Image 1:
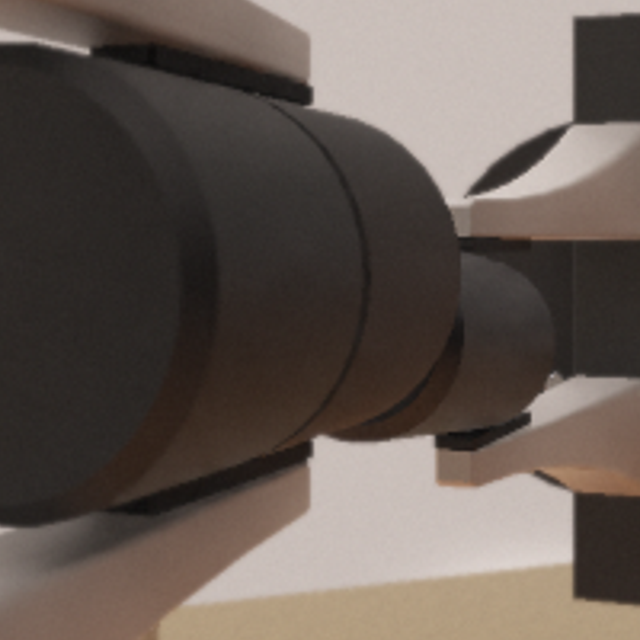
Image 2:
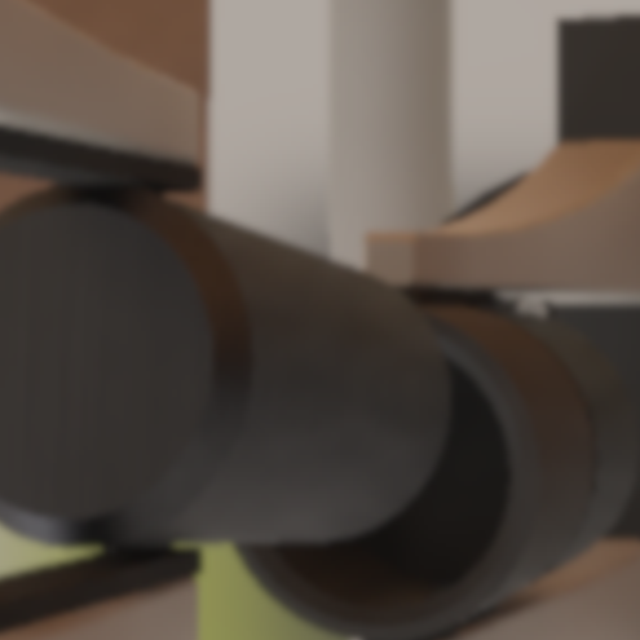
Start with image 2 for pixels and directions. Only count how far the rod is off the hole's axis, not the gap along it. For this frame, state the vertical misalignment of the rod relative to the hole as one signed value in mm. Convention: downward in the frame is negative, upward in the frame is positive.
+7 mm

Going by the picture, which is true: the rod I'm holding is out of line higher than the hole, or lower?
higher

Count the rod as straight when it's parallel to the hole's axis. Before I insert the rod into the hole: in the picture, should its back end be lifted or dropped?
Dropped

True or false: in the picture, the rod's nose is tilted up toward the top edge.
False

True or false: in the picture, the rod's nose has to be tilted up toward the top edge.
True
